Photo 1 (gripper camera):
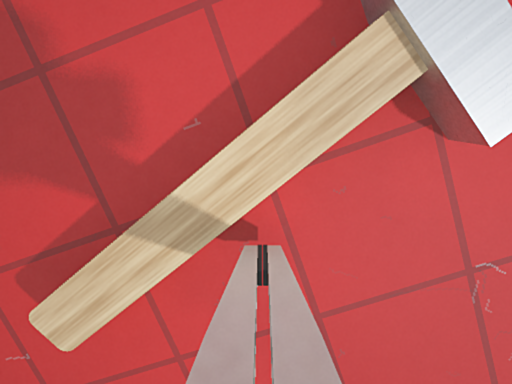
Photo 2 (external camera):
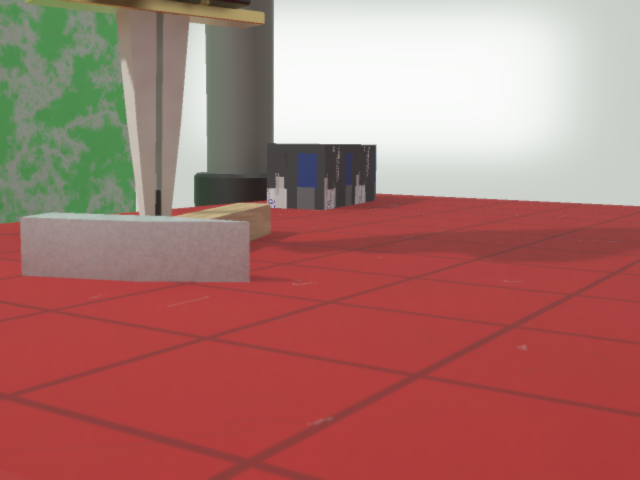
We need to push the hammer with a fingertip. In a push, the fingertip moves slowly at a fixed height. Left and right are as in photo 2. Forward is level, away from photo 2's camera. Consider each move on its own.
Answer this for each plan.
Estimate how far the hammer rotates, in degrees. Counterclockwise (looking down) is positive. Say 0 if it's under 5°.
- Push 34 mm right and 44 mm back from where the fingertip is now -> -31
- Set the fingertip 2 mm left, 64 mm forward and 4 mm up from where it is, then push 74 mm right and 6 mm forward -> -9
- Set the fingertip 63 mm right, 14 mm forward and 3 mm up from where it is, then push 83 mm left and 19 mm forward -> 34
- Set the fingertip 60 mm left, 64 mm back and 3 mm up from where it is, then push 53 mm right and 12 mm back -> 0
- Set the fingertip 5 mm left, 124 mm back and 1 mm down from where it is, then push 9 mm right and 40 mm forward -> 0
